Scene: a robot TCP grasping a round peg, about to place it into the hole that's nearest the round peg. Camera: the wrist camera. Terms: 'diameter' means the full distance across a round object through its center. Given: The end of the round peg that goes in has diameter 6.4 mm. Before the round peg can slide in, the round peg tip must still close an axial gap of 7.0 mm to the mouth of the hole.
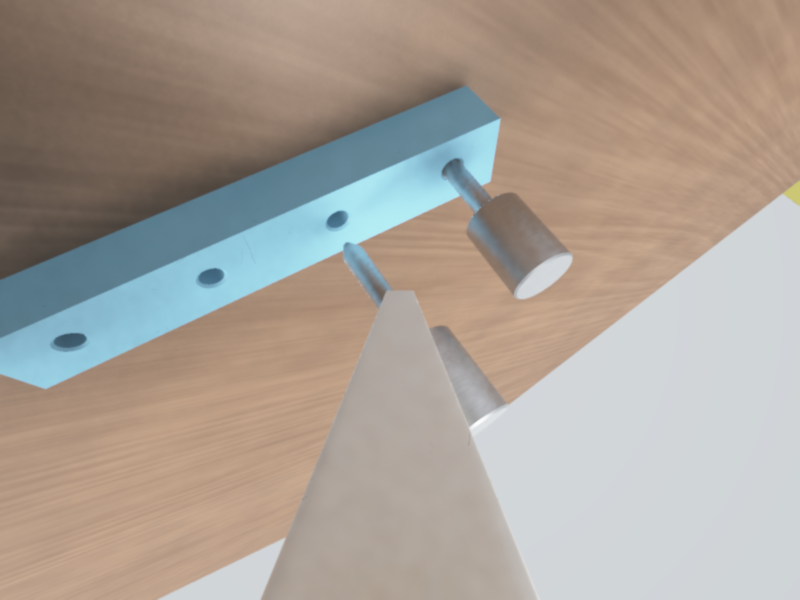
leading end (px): (346, 245)
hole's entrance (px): (338, 221)
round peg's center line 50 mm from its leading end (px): (450, 391)
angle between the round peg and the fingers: 32°
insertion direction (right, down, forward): [-0.47, -0.76, 0.45]
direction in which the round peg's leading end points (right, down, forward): [-0.53, -0.73, 0.42]
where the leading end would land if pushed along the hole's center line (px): (336, 228)
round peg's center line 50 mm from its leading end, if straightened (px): (436, 400)

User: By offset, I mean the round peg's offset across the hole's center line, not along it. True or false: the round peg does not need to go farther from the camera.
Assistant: True

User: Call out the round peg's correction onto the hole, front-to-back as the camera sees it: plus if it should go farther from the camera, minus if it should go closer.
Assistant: -2.3 mm

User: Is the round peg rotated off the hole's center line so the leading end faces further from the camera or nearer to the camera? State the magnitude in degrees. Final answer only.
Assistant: nearer, 1°

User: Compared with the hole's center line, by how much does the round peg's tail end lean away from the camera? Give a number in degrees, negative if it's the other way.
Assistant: 1

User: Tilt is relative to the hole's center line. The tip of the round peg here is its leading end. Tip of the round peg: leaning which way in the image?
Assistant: Left

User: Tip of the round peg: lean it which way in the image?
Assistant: Right
